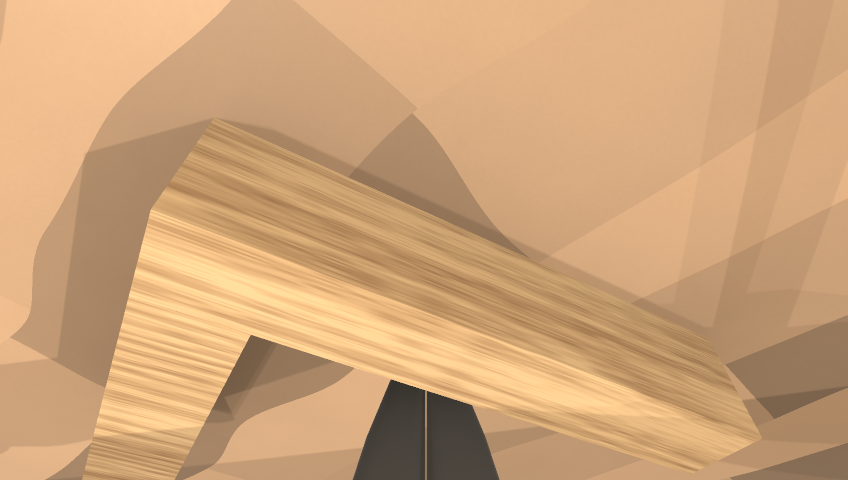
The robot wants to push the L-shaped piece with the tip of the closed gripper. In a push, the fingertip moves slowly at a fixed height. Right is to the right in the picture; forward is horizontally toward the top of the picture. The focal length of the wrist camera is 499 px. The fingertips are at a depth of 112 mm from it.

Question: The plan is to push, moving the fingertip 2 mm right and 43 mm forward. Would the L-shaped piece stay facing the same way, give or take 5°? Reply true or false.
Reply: false

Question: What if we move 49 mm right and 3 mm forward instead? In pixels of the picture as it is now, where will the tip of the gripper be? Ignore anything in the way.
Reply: [649, 373]

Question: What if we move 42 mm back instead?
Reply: [425, 468]

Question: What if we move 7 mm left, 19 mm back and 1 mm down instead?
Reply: [398, 418]

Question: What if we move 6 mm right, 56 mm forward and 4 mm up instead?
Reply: [466, 182]
